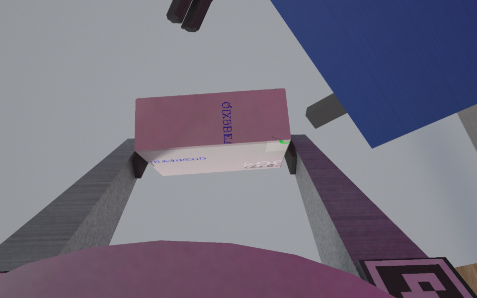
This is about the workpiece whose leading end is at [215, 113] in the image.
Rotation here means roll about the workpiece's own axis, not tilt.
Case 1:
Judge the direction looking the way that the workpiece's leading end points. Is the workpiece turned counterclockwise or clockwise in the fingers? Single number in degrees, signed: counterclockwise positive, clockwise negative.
2
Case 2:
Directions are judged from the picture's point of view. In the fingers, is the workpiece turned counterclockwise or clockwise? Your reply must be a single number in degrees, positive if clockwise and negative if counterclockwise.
-2
